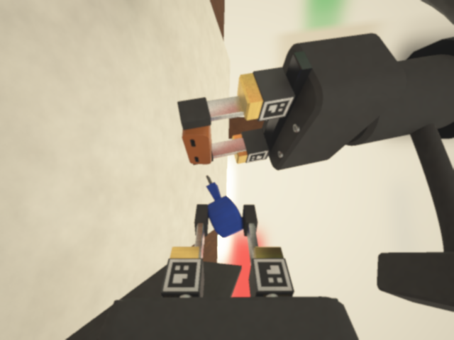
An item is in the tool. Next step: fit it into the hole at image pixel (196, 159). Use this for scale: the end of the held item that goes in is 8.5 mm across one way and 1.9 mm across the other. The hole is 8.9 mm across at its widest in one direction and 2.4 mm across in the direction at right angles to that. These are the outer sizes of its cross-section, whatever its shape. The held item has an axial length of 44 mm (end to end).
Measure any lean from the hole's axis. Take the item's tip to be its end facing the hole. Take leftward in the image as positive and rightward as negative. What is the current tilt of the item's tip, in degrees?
24°
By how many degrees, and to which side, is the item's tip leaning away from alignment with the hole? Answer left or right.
24 degrees, left
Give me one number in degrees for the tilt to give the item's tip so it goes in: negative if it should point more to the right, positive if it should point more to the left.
-24°
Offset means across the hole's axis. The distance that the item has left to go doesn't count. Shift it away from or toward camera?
Toward
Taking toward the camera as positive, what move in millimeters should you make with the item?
11.8 mm
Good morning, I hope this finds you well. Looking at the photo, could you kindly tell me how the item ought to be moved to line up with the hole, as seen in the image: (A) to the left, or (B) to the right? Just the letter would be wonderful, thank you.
A
